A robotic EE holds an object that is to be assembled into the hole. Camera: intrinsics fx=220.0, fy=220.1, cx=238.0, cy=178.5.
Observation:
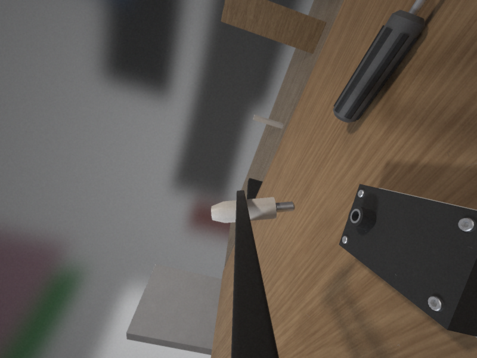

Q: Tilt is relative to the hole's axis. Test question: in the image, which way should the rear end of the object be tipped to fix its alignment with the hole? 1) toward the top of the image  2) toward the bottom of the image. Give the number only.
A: 1

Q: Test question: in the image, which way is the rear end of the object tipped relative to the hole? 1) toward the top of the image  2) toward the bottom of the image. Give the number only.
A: 2

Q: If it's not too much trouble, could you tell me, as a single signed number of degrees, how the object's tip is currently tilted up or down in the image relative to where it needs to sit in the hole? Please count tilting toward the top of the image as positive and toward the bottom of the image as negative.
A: +20°

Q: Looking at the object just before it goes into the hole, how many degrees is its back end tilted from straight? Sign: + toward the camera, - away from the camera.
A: -7°

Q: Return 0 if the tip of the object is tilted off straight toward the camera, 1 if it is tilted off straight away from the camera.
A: 0

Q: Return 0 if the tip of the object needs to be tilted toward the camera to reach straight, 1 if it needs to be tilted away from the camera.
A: 1

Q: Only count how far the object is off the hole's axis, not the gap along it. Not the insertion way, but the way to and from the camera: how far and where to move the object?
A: 7.1 mm closer to the camera

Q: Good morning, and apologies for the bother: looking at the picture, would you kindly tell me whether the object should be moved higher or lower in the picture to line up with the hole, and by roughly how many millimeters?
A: Higher, by 3.8 mm

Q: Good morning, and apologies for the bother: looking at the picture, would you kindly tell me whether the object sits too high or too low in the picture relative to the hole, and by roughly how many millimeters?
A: Too low, by 3.8 mm
